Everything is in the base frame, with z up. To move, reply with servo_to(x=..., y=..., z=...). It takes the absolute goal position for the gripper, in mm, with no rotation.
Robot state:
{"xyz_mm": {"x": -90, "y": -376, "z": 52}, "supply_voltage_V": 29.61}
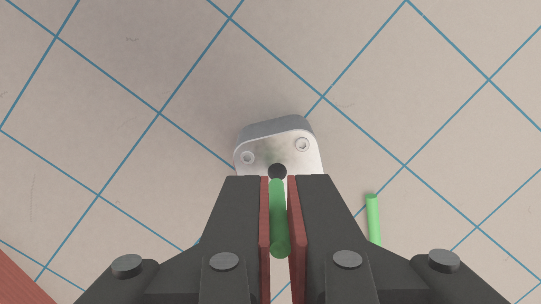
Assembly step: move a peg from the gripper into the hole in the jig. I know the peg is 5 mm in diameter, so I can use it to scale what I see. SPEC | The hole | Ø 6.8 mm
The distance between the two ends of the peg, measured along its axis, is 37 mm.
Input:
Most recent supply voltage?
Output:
29.61 V

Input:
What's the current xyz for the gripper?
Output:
{"x": -90, "y": -376, "z": 52}
